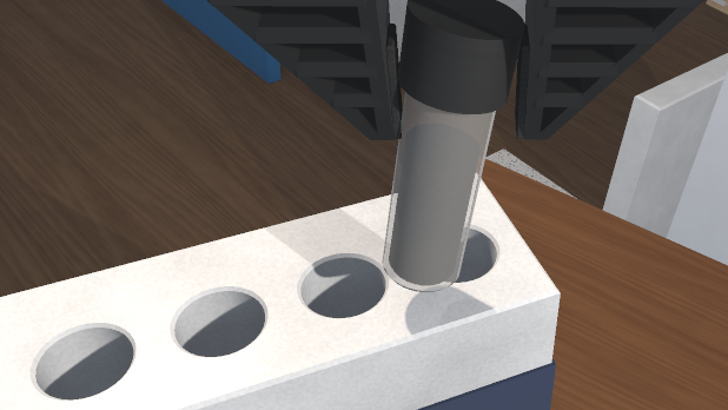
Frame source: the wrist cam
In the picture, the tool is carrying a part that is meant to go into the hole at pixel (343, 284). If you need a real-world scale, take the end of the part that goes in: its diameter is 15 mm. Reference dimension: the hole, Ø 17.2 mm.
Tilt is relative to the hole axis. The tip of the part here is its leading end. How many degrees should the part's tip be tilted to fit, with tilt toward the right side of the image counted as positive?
11°

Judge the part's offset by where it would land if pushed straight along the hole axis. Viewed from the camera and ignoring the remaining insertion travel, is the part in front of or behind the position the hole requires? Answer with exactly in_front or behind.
in_front

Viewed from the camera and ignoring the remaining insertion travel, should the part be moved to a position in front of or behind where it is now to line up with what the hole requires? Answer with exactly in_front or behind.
behind

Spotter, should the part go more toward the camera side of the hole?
No

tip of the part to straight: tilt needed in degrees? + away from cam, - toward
+4°

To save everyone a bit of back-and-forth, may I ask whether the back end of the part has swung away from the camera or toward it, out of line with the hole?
Away

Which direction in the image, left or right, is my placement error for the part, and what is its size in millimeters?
Right, 15.5 mm

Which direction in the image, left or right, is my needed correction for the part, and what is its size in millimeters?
Left, 15.5 mm
